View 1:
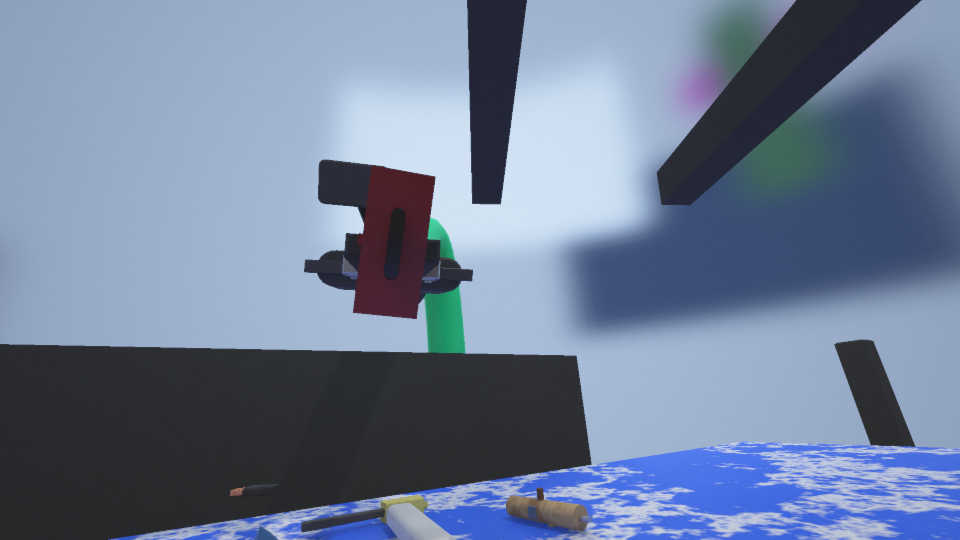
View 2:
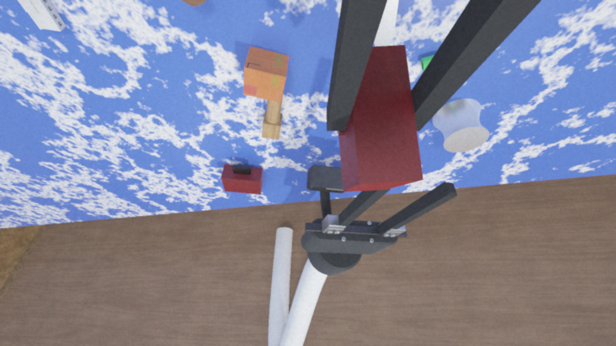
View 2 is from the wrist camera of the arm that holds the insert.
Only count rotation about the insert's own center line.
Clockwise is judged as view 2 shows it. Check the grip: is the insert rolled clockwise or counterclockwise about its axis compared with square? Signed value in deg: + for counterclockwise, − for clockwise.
4
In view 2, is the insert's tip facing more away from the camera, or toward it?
Away
